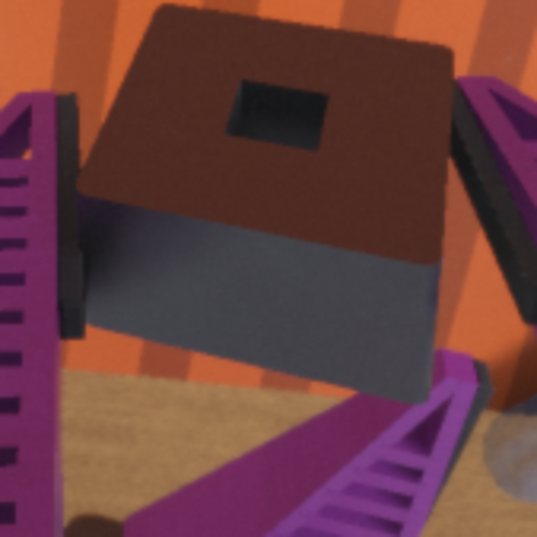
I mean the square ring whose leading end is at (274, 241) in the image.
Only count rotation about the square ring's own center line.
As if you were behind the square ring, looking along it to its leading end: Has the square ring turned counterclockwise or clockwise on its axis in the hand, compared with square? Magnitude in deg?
18.9° clockwise
